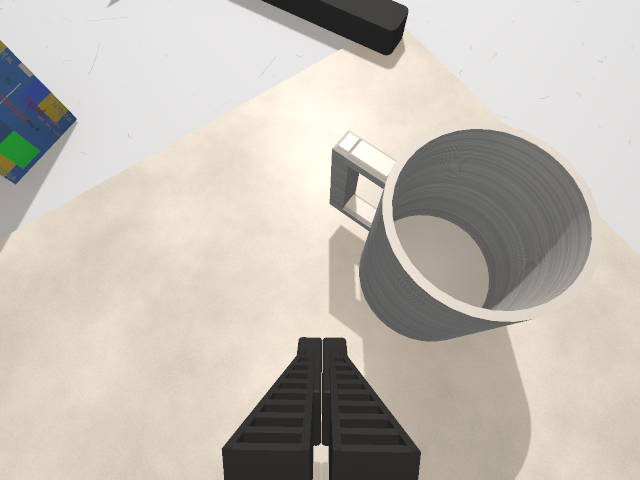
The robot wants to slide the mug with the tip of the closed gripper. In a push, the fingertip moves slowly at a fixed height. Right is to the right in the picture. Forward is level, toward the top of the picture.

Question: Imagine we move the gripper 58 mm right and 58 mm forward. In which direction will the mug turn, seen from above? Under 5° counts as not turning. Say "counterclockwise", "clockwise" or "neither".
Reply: neither

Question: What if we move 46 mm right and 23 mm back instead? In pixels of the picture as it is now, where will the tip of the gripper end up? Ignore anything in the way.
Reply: (446, 424)

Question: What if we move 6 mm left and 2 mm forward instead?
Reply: (308, 354)

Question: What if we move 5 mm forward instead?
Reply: (322, 347)

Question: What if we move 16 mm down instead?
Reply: (322, 361)

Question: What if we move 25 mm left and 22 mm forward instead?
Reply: (261, 305)

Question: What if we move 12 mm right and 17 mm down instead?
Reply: (349, 361)

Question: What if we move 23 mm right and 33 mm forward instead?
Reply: (376, 278)
